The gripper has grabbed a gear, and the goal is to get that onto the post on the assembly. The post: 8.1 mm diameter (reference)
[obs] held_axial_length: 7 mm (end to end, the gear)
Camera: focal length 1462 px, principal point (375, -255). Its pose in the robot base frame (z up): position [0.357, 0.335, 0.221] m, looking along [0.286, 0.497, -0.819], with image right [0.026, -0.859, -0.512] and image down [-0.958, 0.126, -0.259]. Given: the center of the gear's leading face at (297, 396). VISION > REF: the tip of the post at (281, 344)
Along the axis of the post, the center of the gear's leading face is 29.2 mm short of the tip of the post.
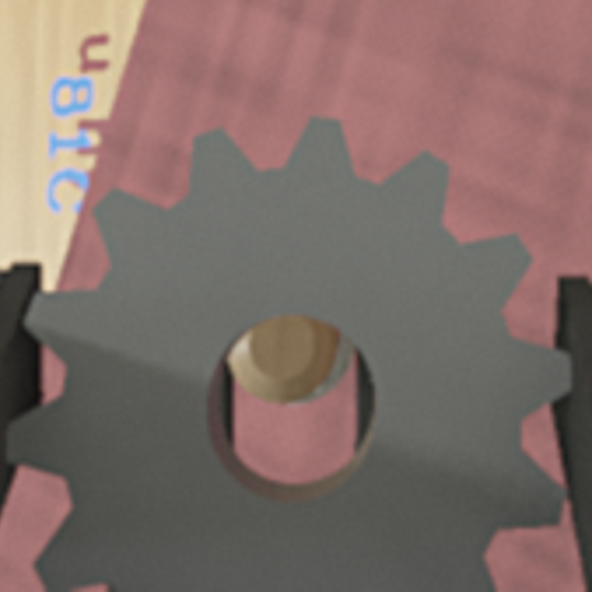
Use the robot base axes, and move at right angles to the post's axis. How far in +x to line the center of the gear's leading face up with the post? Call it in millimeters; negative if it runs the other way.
1
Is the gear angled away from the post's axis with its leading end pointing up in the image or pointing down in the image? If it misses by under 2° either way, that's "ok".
ok
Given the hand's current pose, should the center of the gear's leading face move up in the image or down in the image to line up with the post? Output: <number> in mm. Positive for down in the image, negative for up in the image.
-1
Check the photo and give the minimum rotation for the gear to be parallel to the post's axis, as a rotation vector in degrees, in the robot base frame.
[0, 0, 0]
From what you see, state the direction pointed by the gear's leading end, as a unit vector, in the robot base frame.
[-0.06, 0.52, -0.85]
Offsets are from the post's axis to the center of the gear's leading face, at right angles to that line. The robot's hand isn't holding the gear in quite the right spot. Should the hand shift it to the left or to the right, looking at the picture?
It should shift it to the left.
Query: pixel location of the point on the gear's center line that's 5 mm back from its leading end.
(293, 403)
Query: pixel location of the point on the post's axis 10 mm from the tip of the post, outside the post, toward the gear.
(274, 350)
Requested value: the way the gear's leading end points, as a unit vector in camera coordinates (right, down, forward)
[-0.01, 0.35, 0.94]
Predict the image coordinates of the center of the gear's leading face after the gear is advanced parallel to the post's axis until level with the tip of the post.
(311, 366)
